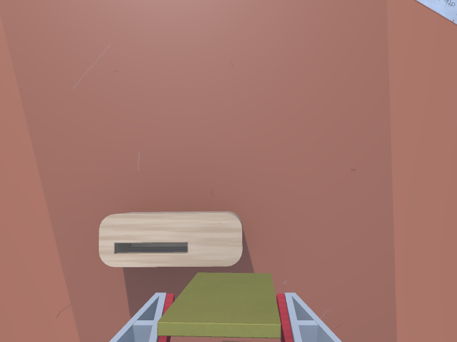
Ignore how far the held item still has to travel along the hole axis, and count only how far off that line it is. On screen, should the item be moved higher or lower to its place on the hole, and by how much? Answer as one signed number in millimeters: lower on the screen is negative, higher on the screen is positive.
+10.6 mm
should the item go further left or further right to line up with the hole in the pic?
further left
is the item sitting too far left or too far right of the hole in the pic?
too far right
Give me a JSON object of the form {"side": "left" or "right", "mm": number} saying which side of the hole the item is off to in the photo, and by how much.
{"side": "right", "mm": 34.5}
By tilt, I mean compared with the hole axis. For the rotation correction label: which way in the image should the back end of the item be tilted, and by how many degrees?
Right, 2°
